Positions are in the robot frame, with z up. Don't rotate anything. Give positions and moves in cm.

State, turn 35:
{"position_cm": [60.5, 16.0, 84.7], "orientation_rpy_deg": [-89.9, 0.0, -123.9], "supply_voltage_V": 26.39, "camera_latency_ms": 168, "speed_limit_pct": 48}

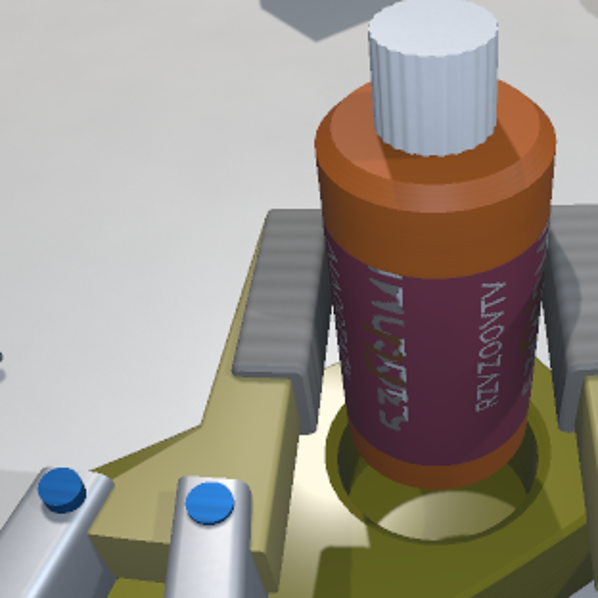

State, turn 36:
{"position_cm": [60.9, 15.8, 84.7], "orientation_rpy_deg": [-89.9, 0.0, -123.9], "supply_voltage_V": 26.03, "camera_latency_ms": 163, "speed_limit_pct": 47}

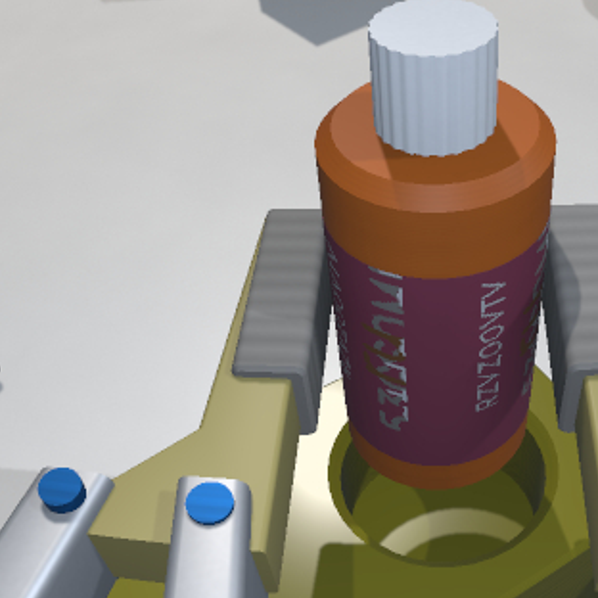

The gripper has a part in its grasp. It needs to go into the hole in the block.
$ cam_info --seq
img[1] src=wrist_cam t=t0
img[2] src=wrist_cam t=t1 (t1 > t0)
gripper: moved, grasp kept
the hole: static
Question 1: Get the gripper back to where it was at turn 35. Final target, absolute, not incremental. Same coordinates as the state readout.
[60.5, 16.0, 84.7]
